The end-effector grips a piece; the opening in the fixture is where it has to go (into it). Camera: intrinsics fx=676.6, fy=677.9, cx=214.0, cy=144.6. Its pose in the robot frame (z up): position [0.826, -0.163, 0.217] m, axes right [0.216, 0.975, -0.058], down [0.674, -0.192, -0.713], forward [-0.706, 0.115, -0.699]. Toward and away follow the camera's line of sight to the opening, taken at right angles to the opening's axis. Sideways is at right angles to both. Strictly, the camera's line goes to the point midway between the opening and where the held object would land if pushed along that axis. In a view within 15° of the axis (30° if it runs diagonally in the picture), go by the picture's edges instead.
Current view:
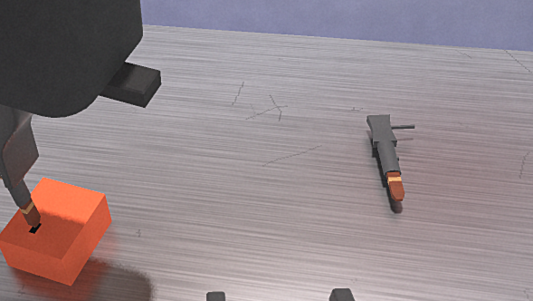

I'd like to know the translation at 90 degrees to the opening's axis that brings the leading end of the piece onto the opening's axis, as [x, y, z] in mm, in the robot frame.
[1.3, -0.6, 0.0]

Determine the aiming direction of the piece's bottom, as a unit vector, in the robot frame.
[0.06, 0.10, -0.99]

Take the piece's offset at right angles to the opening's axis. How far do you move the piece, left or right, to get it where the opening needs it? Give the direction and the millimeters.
0.9 mm left

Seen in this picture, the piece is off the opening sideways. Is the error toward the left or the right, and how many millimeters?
Toward the right, 0.9 mm

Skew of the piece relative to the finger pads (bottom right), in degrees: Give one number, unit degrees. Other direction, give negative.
10

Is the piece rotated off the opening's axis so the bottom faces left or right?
Right

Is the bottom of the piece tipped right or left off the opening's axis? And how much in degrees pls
Right, 5°

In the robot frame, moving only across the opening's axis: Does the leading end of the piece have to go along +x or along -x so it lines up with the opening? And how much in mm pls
+x, 1.3 mm

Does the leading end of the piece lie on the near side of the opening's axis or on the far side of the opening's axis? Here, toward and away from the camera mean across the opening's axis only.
Far side

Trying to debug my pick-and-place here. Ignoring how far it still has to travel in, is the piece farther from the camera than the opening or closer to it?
Farther

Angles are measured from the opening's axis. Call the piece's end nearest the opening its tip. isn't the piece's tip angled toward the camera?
yes

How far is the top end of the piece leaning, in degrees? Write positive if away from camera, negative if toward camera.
+5°
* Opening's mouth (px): (35, 227)
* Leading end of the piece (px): (36, 224)
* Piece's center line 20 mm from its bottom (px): (17, 188)
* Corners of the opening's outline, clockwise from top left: (35, 221), (41, 223), (34, 233), (28, 232)
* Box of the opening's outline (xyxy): [28, 221, 41, 233]
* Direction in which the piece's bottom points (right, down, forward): [0.17, 0.73, 0.66]
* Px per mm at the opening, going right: 2.7
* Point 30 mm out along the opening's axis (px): (14, 174)

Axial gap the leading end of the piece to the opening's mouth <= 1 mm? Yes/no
Yes
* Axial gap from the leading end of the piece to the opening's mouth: 0.2 mm
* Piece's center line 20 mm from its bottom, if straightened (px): (23, 189)
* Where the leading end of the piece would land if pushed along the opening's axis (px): (36, 224)
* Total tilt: 7°
